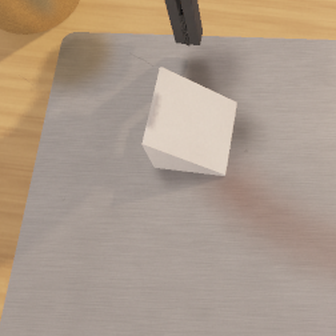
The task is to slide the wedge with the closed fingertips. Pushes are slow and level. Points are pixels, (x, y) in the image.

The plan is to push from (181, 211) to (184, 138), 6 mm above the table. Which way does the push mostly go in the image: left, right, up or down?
up

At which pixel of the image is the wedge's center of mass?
(184, 125)

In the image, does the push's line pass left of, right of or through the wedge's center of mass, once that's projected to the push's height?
Through it

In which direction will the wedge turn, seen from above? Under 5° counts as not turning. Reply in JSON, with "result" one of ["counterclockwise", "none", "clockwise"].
{"result": "none"}
